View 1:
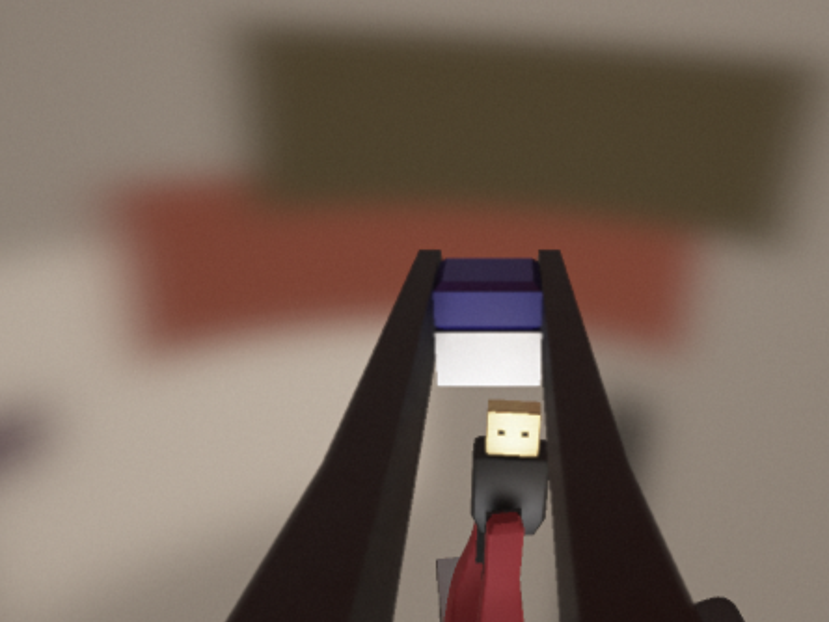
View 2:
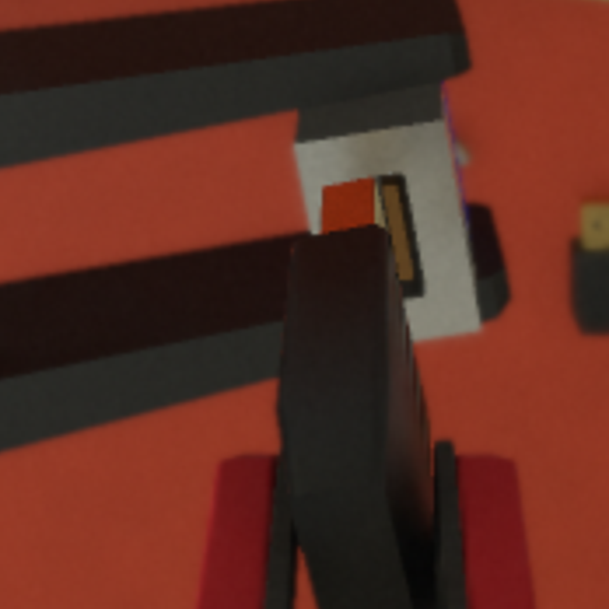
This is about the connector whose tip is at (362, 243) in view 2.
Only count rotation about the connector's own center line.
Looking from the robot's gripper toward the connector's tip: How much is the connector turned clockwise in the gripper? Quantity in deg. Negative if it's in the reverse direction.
-12
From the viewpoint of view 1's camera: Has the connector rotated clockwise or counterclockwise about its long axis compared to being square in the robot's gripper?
Clockwise
